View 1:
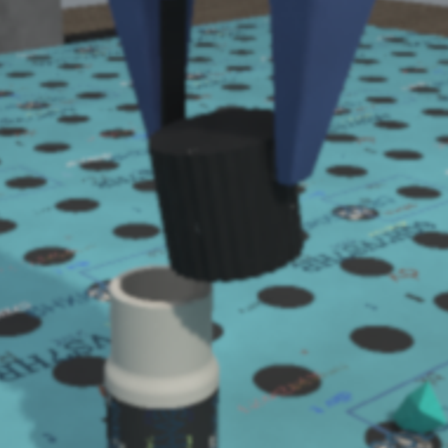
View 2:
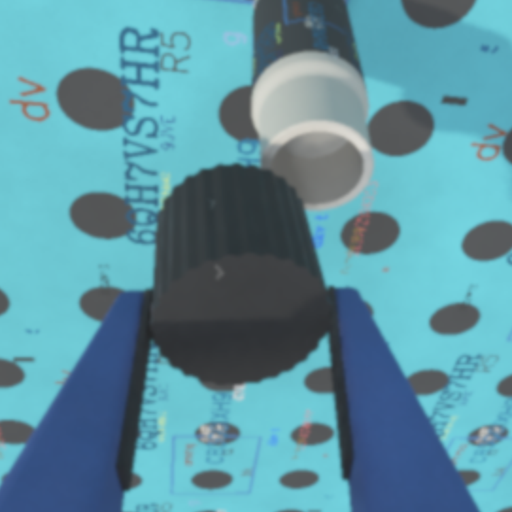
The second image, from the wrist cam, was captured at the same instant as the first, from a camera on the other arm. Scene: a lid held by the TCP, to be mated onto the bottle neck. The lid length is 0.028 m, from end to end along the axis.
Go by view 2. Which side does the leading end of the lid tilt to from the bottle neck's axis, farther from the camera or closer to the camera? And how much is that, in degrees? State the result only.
7° farther
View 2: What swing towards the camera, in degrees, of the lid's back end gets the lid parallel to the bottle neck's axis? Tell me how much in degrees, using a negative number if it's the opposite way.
-7
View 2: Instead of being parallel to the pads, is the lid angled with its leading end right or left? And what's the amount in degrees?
5° left
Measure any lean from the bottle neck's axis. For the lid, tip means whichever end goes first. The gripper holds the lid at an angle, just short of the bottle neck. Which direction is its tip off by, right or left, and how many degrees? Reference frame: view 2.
Left, 6 degrees
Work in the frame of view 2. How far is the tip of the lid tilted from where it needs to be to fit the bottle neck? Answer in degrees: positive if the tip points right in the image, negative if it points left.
-6°
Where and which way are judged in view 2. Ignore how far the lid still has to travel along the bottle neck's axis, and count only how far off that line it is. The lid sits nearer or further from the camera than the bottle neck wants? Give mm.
Further, 5.4 mm.
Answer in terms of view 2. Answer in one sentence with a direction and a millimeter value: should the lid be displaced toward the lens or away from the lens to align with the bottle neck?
It should be displaced 5.4 mm toward the lens.
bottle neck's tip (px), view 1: [161, 284]
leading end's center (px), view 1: [236, 252]
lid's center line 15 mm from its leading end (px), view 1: [226, 189]
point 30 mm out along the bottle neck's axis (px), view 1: [160, 160]
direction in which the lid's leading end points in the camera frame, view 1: [0.17, 0.87, 0.46]
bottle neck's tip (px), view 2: [317, 169]
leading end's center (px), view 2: [232, 226]
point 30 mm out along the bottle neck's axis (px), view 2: [328, 273]
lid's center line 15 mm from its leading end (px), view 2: [238, 273]
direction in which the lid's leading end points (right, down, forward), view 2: [-0.19, -0.54, 0.82]
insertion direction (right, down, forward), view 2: [-0.09, -0.65, 0.75]
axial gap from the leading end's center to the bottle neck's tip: 11.2 mm
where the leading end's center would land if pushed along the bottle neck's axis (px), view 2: [234, 191]
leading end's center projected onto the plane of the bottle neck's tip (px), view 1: [234, 298]
